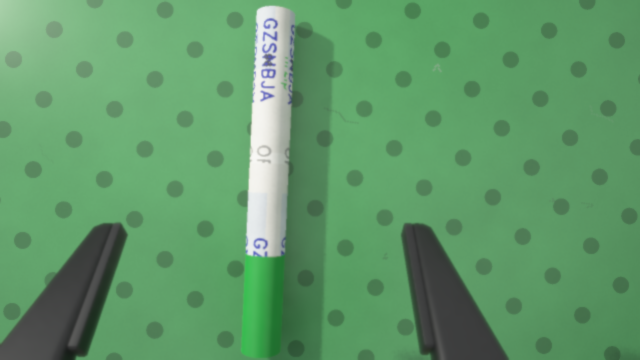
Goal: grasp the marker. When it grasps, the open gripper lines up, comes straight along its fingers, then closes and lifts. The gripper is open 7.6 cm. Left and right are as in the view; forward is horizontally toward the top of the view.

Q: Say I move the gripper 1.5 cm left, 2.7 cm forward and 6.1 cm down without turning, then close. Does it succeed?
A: Yes

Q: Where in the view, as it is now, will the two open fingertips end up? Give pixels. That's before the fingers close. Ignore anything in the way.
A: [152, 149] and [335, 150]

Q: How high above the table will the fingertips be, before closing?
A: 0.8 cm
